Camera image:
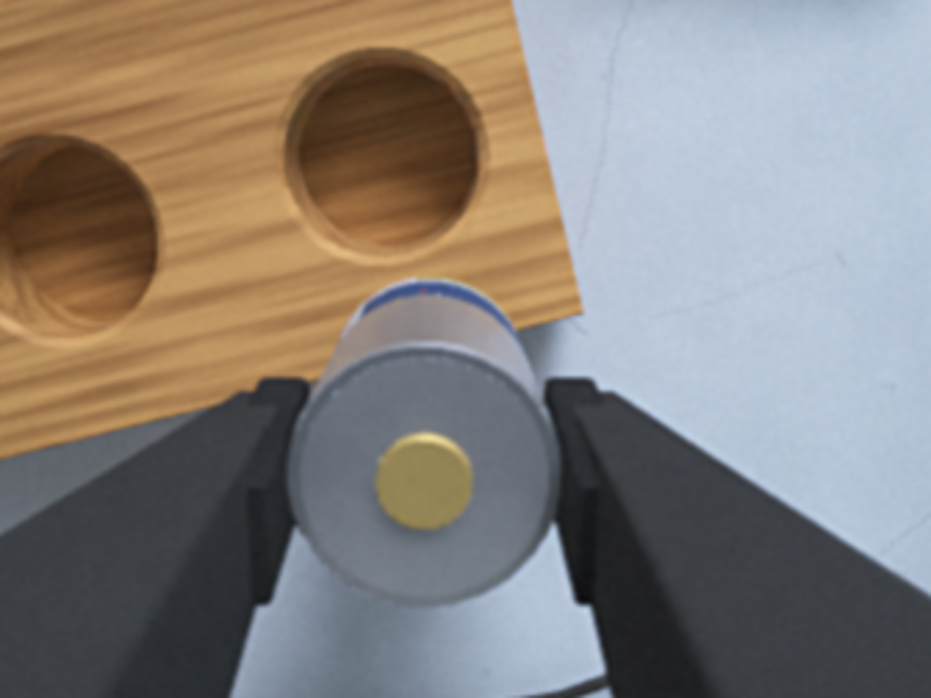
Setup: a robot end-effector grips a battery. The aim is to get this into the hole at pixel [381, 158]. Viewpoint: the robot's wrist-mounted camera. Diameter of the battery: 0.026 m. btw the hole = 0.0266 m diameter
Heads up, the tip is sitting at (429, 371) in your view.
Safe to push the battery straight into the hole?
Not yet. Shift the battery 6.4 mm to the left and 28.6 mm toward the top of the picture. Then guide it straight in.
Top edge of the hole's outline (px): (380, 55)
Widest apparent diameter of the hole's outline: 203 px
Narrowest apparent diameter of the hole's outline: 197 px
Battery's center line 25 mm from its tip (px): (427, 415)
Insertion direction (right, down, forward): [0.00, -0.20, 0.98]
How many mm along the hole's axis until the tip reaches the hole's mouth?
Hard to tell when looking along the axis: probably 0 to 15 mm. A look from the side would help.
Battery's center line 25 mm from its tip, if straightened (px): (427, 415)
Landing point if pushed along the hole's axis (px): (429, 368)
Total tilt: 0°
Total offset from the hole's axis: 29.3 mm
